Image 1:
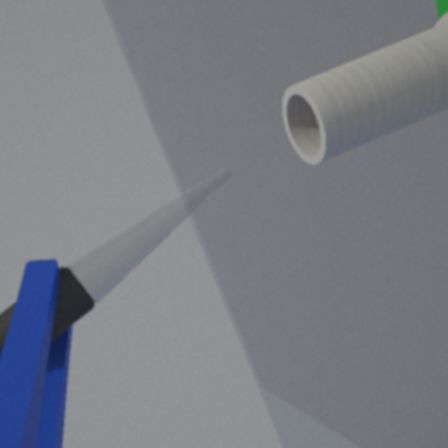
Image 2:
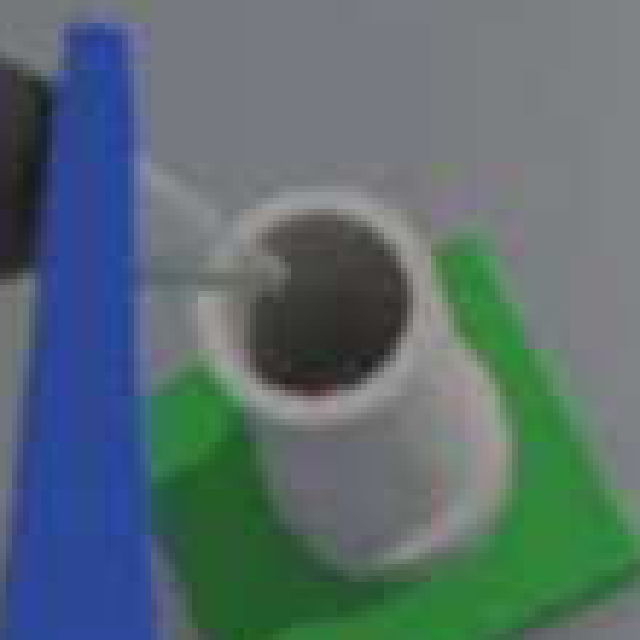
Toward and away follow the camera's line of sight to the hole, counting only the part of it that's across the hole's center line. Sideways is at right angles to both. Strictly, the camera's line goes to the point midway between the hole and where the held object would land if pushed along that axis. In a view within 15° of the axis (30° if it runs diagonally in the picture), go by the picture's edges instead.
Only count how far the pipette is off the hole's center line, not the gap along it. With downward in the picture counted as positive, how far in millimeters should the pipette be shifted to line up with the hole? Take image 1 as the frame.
-2.8 mm

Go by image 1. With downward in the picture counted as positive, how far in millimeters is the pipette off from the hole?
+2.8 mm

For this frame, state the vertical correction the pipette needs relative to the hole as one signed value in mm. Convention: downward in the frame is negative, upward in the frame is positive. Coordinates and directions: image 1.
+2.8 mm

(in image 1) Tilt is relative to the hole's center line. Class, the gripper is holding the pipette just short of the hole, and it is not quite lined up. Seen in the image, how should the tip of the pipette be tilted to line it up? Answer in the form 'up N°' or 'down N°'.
down 15°

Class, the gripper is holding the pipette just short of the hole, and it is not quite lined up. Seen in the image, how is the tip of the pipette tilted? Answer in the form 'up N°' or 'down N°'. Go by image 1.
up 15°

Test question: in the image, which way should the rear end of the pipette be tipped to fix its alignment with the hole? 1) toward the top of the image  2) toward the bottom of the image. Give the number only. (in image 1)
1

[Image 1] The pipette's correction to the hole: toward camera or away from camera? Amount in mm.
Away from camera, 3.4 mm.
